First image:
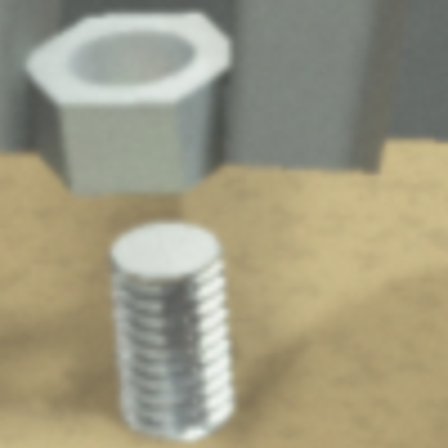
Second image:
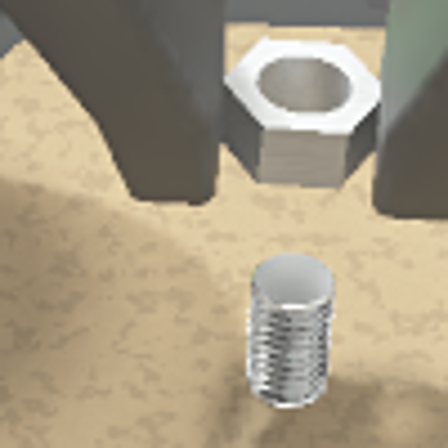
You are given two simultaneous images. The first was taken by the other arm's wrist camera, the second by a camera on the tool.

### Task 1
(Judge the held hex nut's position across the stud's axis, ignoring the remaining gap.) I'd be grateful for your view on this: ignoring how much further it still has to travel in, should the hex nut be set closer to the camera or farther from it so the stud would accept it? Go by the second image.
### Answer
closer
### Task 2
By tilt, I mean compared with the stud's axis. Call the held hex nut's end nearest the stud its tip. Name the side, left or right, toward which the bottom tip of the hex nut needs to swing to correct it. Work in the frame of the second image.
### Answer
right
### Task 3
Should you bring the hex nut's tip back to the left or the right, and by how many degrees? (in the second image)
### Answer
The right, 3°
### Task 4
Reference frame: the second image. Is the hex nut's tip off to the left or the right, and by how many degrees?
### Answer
The left, 3°
